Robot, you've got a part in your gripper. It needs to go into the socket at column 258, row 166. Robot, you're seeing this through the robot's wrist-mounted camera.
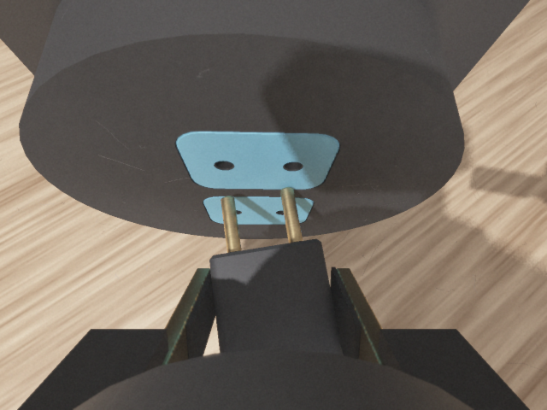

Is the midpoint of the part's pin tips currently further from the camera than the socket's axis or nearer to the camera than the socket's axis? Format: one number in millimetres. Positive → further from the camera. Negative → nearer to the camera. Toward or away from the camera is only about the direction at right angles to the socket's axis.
15
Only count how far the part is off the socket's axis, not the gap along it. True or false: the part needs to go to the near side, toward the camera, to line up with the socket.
True
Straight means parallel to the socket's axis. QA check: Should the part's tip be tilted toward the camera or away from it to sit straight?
The tip should be tilted 7° away from the camera.
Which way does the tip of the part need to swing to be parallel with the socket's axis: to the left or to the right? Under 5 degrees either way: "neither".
right
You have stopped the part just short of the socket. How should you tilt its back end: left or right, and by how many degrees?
Left, 9°
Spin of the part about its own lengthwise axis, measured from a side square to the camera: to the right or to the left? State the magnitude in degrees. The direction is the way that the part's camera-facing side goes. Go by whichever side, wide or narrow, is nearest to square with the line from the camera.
0 degrees
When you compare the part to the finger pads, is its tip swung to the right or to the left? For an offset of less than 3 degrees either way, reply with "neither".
left
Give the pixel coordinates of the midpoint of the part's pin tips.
(257, 193)
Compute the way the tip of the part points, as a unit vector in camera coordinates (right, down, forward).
[-0.16, -0.96, 0.22]
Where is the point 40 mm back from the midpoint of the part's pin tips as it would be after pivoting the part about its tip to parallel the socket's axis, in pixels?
(255, 328)
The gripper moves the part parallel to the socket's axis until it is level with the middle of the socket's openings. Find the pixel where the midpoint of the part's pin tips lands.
(257, 187)
